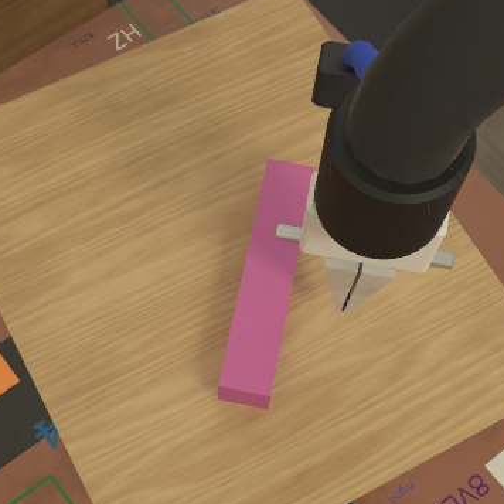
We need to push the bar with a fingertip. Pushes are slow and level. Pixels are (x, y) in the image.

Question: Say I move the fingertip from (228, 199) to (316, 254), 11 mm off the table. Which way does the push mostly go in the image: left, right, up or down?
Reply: right

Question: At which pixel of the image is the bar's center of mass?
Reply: (267, 280)

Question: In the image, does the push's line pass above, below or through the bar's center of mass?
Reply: Above it

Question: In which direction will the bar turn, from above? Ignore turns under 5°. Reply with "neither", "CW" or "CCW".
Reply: CW
